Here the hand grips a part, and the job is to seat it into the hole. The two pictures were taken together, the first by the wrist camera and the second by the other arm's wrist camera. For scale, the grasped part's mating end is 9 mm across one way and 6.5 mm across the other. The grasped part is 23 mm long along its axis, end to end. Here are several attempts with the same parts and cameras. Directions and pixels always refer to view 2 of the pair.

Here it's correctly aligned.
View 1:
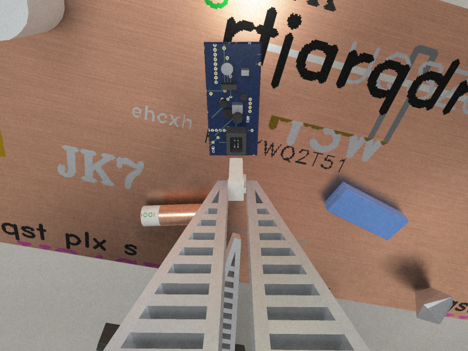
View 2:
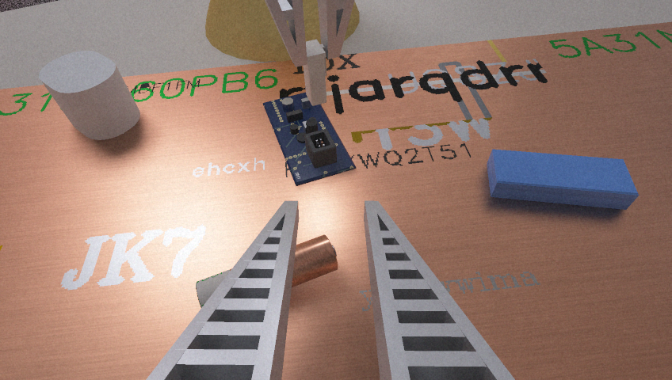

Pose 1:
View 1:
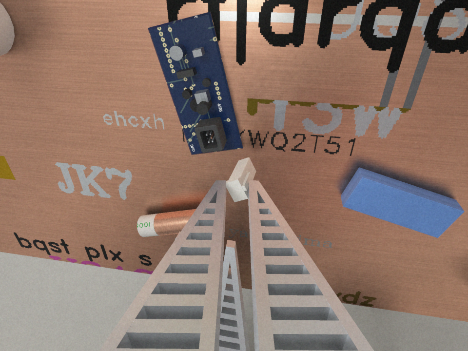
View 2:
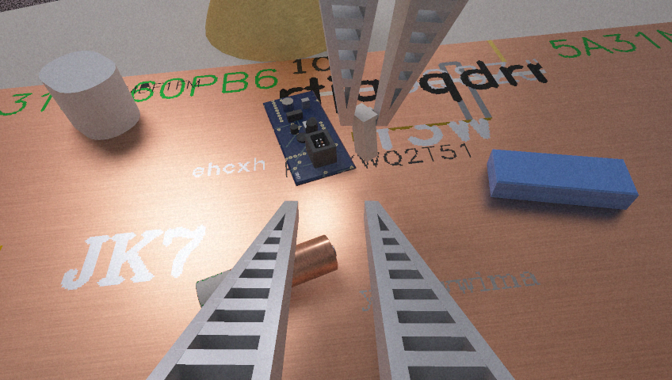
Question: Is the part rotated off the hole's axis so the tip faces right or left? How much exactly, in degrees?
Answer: Right, 5.3°
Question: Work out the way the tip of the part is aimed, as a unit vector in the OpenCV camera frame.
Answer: [0.14, 0.65, 0.75]
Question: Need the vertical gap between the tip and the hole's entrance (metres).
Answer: 0.0006 m

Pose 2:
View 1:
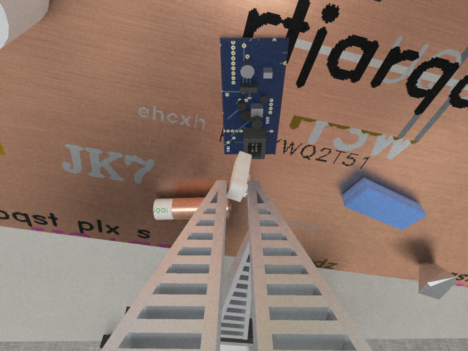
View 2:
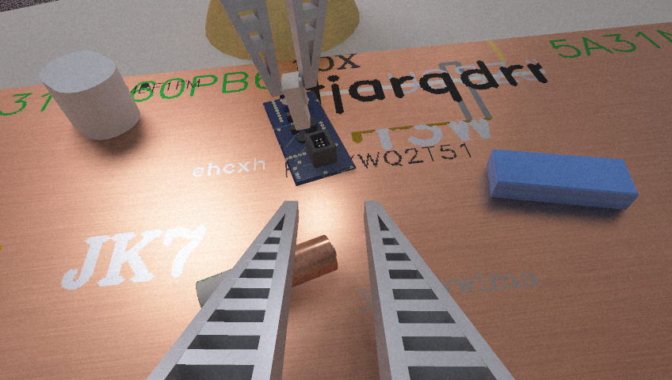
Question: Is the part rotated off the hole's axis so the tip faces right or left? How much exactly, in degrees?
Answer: Right, 8.0°
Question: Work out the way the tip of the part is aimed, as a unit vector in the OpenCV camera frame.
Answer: [0.18, 0.59, 0.78]
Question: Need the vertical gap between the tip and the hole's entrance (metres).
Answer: 0.0104 m

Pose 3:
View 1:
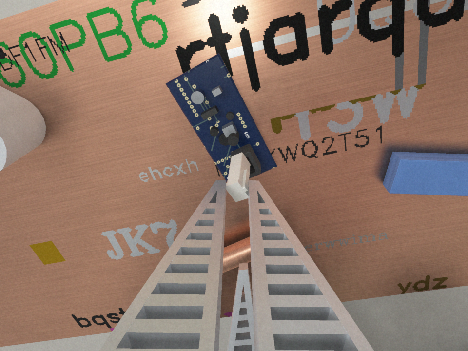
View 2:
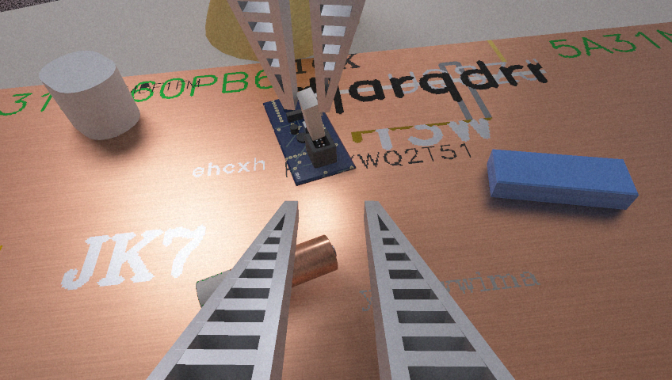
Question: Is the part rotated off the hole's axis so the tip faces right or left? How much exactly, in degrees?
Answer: Right, 6.0°
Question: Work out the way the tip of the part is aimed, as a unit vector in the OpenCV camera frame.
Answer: [0.14, 0.47, 0.87]
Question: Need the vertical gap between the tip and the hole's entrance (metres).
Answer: 0.0012 m
